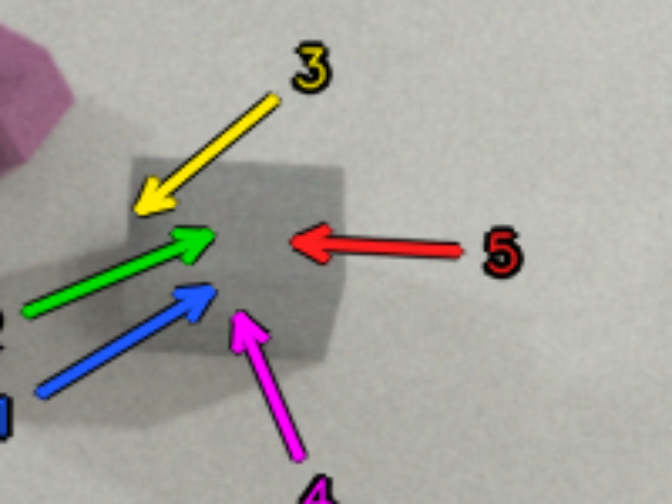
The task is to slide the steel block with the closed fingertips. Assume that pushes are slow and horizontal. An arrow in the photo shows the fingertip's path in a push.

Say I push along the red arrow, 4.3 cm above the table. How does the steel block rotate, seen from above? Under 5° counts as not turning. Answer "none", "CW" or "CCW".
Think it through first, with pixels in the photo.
The push goes from (456, 251) to (298, 242).
In the photo, it goes mostly left.
The center of mass is at (229, 260). Projected to the push's height, it's at (233, 239).
The push's line passes through the center of mass.
Pushing left, through the center of mass, slides it with almost no turn.
Answer: none
